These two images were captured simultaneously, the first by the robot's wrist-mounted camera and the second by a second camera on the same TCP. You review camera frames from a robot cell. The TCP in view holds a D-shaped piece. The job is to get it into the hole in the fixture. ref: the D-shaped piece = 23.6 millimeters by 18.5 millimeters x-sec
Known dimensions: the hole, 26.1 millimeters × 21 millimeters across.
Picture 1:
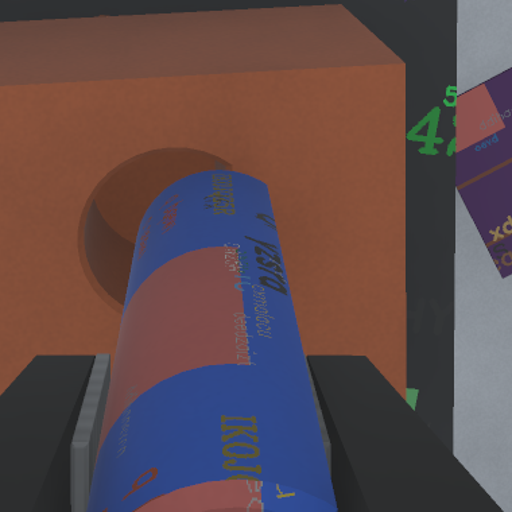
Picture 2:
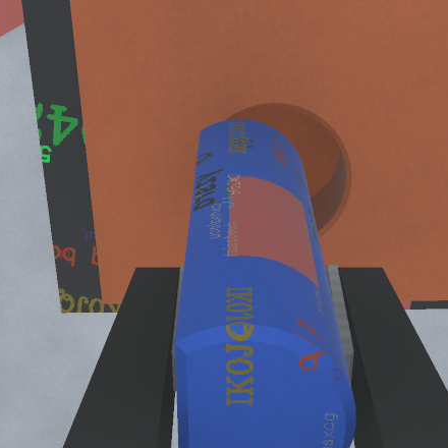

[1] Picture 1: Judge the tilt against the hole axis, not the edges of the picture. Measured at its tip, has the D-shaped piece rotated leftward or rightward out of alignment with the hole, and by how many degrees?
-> Rightward, 3°
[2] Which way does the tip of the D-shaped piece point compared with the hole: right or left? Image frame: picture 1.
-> Right
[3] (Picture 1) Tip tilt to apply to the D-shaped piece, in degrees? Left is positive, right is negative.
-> +3°
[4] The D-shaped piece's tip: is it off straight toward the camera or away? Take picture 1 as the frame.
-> Away, by 4°.
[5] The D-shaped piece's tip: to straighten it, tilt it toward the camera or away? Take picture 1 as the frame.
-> Toward, by 4°.
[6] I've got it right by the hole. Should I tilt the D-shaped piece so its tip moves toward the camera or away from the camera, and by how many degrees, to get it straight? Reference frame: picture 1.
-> Tip toward the camera, 4°
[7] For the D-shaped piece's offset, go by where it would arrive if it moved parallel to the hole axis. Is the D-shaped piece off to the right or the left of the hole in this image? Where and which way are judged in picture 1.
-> The right
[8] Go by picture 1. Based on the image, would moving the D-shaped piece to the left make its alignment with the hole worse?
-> No
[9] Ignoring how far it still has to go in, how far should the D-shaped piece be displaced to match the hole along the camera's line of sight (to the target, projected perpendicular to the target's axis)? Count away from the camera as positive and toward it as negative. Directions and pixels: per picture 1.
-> -1.1 mm
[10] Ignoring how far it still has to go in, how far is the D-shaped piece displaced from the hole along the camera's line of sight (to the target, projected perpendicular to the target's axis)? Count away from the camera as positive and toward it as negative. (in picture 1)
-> +1.1 mm
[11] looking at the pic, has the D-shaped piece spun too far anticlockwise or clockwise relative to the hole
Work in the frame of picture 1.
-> clockwise
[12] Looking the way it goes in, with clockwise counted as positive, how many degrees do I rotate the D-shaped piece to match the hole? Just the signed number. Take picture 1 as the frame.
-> -3
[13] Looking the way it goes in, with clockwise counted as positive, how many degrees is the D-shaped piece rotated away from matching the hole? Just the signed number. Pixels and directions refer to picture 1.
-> +3
